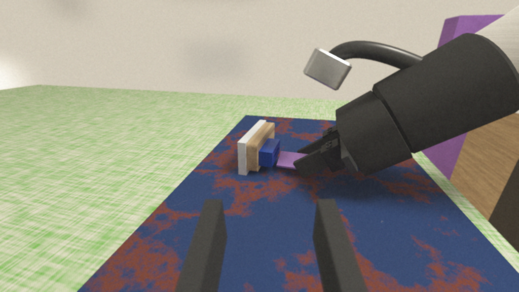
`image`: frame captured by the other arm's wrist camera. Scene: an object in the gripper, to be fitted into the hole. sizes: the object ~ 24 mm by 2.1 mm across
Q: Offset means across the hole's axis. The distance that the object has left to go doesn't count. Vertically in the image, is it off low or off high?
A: Low
